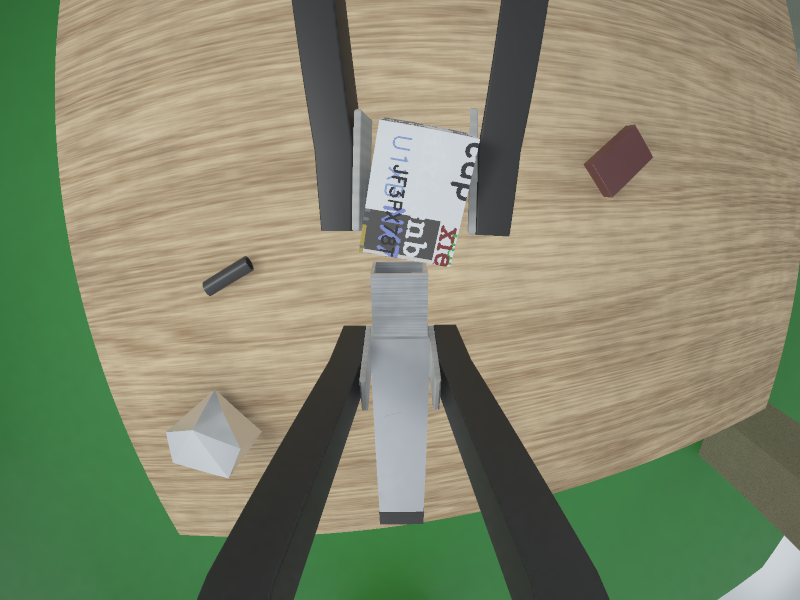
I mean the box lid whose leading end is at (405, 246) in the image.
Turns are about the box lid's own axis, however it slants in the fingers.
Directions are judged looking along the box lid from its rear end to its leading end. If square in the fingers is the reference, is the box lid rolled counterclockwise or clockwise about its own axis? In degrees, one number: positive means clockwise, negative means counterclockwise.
-8
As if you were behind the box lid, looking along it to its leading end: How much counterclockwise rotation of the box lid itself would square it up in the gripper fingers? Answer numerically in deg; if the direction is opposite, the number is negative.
-8
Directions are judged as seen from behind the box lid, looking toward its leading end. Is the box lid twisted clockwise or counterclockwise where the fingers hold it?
counterclockwise
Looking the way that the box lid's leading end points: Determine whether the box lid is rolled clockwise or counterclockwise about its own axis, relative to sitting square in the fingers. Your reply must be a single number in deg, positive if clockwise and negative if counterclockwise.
-8
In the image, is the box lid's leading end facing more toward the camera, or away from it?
away
